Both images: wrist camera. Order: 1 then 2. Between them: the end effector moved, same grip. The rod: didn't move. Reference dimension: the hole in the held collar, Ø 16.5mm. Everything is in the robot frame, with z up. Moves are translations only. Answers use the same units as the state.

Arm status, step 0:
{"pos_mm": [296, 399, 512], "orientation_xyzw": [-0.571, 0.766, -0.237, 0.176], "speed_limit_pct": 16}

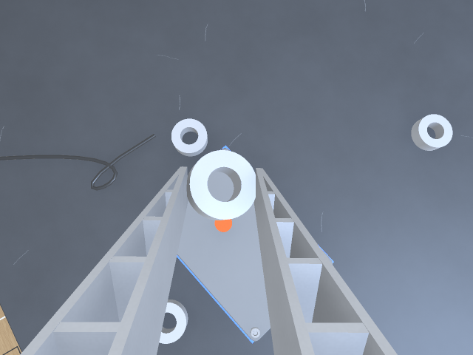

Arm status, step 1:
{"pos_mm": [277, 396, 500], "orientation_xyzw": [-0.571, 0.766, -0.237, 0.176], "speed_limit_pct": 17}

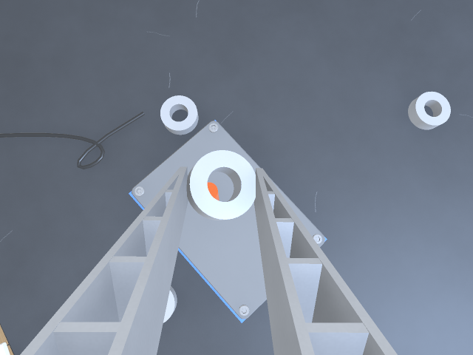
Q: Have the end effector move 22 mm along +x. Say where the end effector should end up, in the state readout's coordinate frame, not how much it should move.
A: [299, 396, 500]
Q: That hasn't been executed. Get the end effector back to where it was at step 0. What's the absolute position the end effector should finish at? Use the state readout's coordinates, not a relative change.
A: [296, 399, 512]
